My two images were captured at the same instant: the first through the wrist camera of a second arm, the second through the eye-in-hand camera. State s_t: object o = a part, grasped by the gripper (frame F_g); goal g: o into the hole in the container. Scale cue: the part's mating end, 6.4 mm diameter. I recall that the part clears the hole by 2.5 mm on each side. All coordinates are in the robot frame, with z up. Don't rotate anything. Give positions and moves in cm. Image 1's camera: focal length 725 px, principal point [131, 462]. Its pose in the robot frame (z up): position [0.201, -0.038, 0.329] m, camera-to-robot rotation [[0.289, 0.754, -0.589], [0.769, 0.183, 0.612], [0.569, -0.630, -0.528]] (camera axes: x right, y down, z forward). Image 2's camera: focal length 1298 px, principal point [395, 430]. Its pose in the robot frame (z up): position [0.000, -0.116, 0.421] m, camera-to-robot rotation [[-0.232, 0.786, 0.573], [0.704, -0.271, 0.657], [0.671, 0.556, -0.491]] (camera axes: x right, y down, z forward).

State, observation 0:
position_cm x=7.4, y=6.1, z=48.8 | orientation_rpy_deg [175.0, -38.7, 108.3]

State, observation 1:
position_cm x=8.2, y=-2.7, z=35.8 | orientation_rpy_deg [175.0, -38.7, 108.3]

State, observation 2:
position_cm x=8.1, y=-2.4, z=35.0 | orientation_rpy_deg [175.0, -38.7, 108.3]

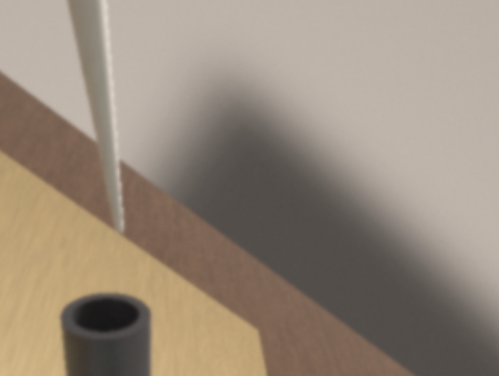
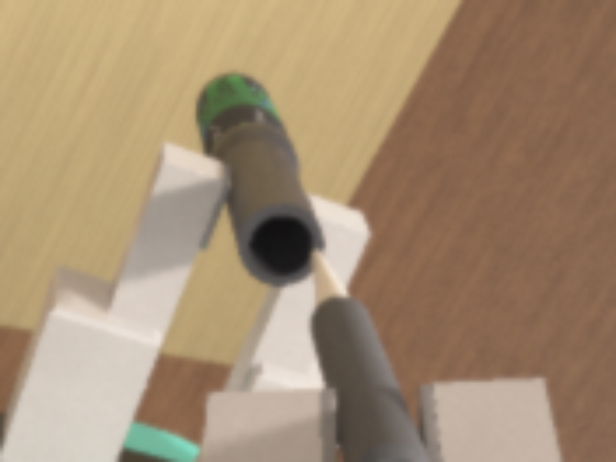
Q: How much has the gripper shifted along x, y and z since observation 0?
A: x=0.7, y=-8.5, z=-13.8
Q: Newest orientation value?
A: [175.0, -38.7, 108.3]
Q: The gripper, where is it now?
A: x=8.1, y=-2.4, z=35.0
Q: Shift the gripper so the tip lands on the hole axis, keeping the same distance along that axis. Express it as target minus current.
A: x=0.3, y=-0.4, z=-0.2
